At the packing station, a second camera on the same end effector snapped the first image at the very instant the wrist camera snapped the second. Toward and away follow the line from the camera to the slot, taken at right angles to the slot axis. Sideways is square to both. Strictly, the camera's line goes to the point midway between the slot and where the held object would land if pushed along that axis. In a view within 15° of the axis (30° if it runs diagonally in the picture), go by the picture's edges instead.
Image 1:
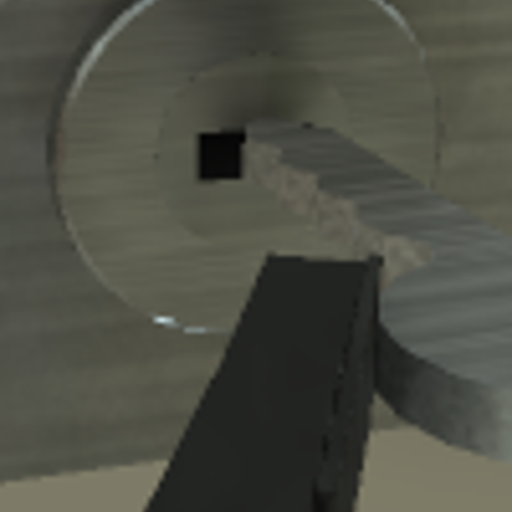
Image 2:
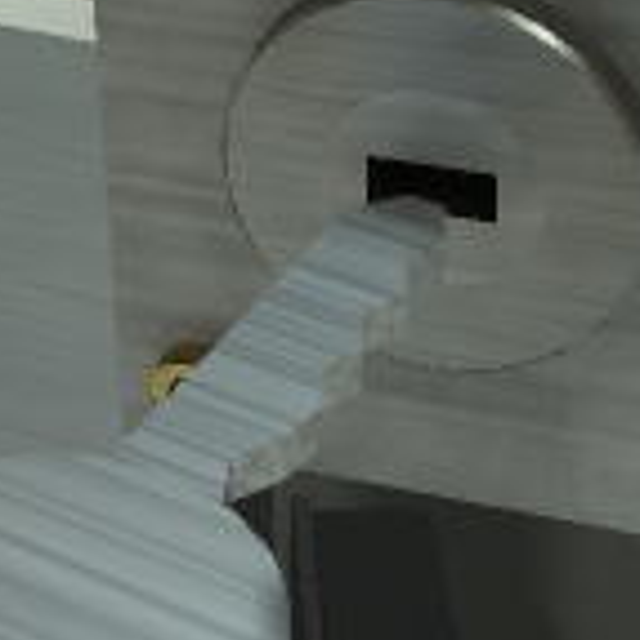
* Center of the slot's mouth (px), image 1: (255,152)
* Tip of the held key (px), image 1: (259,141)
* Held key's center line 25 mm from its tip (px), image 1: (461,271)
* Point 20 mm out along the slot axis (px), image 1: (349,265)
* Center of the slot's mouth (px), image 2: (431,188)
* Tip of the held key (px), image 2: (426,220)
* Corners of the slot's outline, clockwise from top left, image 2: (366,154), (497,174), (496,223), (366,202)
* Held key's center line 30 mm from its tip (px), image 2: (135,548)
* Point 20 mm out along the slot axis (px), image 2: (322,401)
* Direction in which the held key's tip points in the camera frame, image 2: [0.47, -0.38, 0.80]
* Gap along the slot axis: 1 mm
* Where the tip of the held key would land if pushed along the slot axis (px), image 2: (432,207)
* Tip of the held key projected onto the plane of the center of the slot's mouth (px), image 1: (253,134)
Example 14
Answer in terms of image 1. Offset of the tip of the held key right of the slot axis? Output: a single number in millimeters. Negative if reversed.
0
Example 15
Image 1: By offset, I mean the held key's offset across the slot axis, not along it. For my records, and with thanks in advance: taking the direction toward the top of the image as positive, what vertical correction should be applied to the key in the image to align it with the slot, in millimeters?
-1 mm
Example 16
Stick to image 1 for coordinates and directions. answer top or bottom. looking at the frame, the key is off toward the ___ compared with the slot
top
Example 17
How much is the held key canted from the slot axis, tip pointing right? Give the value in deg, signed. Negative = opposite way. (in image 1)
-11
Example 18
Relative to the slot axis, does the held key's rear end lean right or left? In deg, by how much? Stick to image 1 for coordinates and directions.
Right, 11 deg
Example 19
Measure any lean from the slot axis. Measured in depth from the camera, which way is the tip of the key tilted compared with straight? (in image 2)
Toward the camera
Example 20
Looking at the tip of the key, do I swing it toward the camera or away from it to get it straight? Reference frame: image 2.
Away
